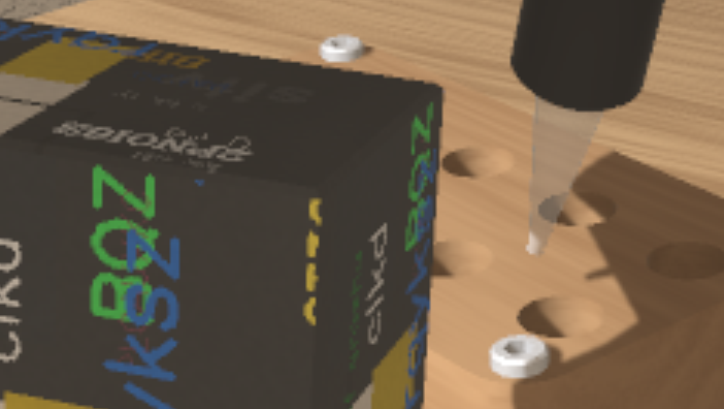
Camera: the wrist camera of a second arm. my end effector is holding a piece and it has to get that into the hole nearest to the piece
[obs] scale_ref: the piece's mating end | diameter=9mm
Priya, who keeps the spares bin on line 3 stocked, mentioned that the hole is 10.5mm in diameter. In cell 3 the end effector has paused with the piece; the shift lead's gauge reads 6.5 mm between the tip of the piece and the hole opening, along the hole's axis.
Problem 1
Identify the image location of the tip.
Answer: (535, 250)

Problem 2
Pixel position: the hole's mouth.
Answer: (561, 316)

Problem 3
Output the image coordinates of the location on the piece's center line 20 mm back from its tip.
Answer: (565, 118)

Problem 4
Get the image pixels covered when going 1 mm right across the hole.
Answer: 8.4

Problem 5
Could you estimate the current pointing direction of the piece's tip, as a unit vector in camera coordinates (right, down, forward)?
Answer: [-0.18, 0.78, 0.60]

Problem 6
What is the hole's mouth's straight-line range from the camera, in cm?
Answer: 24.7 cm

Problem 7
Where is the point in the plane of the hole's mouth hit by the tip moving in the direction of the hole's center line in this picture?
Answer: (537, 298)

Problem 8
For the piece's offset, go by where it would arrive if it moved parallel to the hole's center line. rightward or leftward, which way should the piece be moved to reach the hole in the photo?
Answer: rightward

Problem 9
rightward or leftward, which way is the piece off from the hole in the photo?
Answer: leftward

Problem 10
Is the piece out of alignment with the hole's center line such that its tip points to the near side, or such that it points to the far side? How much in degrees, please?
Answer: 14° to the far side

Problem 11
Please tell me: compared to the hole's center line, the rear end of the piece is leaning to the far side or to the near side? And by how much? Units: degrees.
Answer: 14° to the near side

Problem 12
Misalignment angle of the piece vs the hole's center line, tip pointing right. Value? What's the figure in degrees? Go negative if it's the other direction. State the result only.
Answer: -12

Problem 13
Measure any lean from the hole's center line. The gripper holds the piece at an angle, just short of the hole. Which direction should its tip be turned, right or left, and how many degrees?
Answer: Right, 12 degrees

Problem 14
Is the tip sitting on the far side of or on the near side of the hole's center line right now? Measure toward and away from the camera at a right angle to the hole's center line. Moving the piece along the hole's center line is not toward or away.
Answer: far side

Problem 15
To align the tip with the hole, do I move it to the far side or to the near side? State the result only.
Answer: near side

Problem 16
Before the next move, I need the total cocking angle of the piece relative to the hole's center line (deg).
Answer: 18

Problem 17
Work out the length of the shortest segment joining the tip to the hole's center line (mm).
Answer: 6
